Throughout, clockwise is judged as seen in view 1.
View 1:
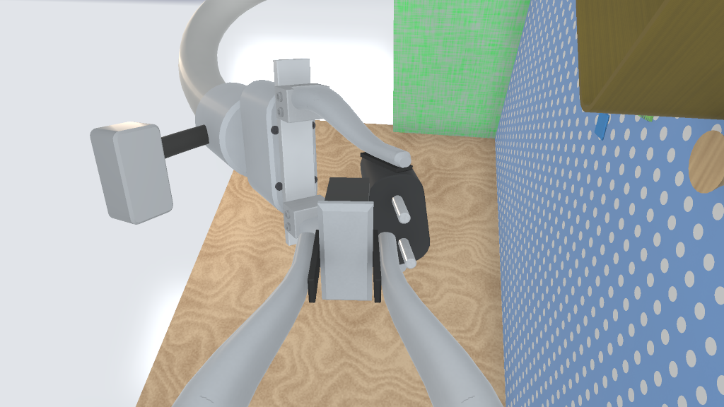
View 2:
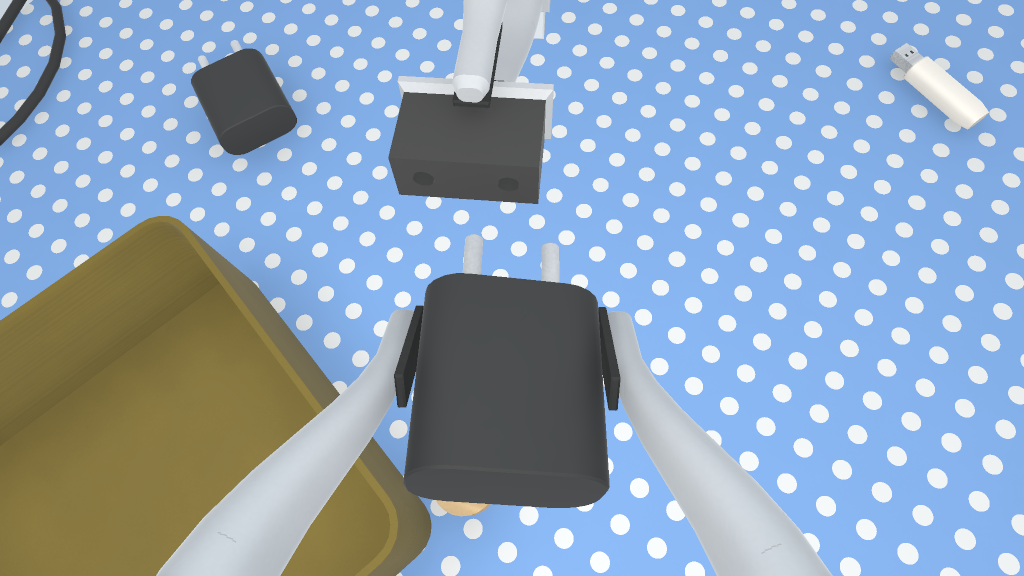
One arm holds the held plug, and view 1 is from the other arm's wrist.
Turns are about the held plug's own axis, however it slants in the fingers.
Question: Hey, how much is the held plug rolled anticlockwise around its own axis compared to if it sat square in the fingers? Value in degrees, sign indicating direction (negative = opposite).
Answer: 9

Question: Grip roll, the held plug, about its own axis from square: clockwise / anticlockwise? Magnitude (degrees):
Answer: Anticlockwise, 9 degrees

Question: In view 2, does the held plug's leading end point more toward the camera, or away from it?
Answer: Away
